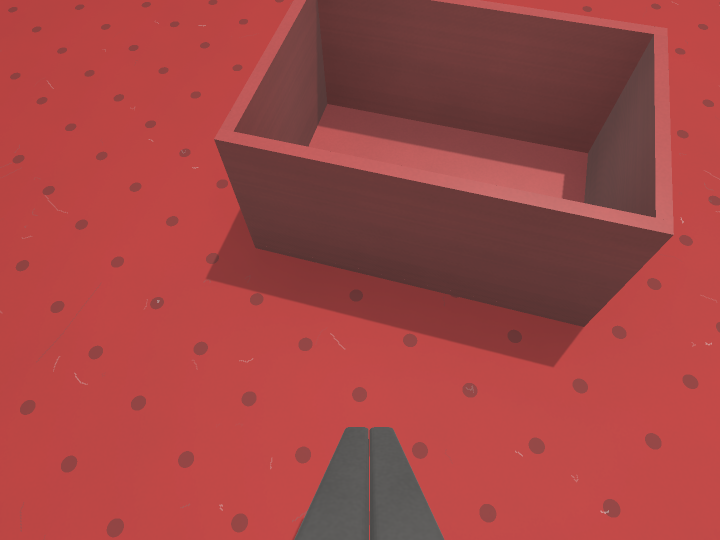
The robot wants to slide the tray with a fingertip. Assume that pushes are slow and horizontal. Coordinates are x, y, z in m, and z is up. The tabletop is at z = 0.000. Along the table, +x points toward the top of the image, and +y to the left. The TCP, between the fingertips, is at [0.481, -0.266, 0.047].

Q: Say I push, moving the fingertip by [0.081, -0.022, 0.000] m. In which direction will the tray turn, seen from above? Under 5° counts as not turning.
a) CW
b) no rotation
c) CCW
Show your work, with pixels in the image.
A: The push goes from [369, 442] to [442, 148].
In the image, it goes mostly up.
The center of mass is at [441, 159]. Projected to the push's height, it's at [452, 102].
The push's line passes through the center of mass.
Pushing up, through the center of mass, slides it with almost no turn.
Answer: b
